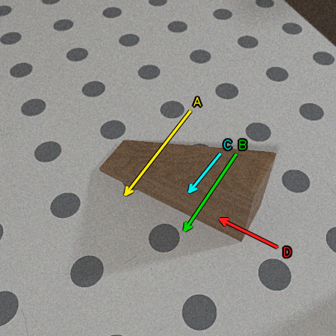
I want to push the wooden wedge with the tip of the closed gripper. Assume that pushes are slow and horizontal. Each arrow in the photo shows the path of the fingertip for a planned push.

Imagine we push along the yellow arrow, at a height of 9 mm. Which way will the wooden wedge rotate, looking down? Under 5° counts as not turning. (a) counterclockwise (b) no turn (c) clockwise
a
